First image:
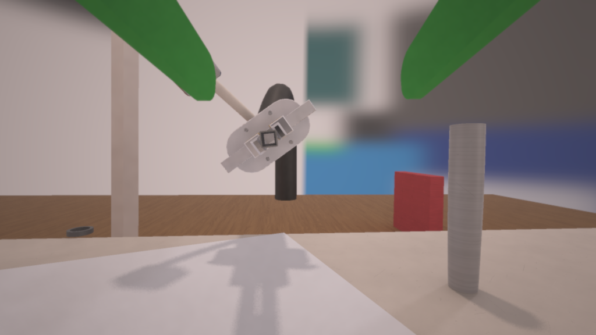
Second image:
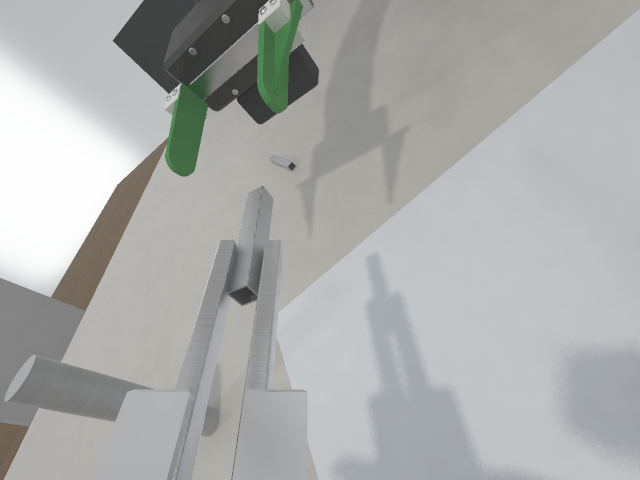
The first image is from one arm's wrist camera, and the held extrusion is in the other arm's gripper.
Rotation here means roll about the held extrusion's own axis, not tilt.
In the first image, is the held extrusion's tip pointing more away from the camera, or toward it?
Toward

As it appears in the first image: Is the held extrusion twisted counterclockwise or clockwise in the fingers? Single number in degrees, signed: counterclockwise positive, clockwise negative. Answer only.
-30

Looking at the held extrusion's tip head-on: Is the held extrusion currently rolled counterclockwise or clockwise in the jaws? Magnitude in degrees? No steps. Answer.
Clockwise, 30°

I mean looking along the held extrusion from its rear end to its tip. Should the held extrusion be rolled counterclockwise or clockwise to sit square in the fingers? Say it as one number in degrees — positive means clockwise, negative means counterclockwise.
30
